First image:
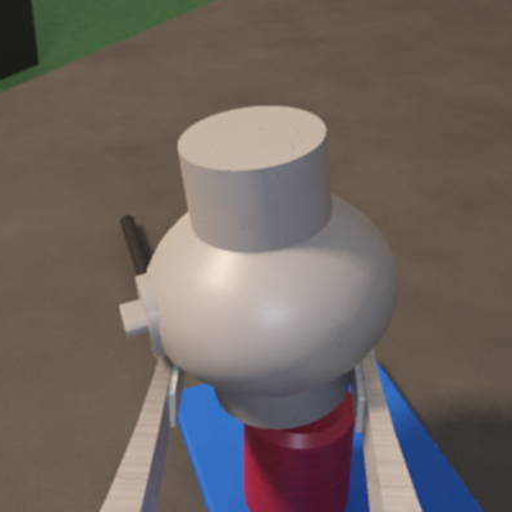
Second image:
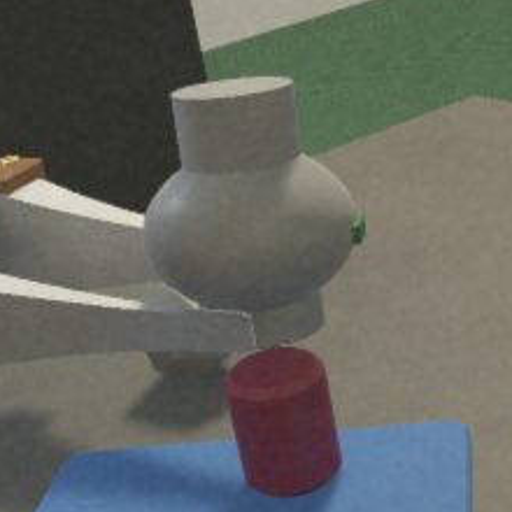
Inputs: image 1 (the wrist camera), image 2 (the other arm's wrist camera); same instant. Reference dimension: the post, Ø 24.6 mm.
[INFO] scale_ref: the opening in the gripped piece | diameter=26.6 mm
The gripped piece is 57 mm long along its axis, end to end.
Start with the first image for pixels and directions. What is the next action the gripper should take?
Tilt the gripped piece's upper end 7° right, pivoting on its bottom. Shift the gripped piece 3.9 mm right and 3.0 mm to the far side. Then slide it straight on.
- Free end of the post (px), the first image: [299, 398]
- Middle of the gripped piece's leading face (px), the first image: [282, 377]
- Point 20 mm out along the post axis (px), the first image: [302, 324]
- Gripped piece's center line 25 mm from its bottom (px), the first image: [269, 280]
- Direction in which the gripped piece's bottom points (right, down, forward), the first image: [0.11, 0.90, 0.42]
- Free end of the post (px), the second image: [272, 367]
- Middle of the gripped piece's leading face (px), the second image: [264, 328]
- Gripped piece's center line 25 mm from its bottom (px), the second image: [250, 226]
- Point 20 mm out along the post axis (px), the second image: [256, 290]
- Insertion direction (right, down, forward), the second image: [0.15, 0.88, 0.45]
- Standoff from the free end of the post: 8.2 mm
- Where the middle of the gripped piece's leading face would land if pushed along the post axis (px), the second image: [270, 358]
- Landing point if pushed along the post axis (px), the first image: [281, 407]
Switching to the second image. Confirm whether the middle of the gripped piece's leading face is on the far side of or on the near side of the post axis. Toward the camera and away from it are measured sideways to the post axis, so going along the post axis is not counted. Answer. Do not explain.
Far side
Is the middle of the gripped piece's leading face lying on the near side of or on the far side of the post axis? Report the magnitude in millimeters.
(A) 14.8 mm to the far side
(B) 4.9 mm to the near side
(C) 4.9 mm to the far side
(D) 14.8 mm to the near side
C
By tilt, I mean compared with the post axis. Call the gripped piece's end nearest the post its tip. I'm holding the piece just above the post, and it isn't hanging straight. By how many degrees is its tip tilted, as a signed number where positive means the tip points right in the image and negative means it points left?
-4°
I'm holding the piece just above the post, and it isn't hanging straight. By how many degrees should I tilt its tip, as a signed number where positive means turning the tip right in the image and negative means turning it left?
4°
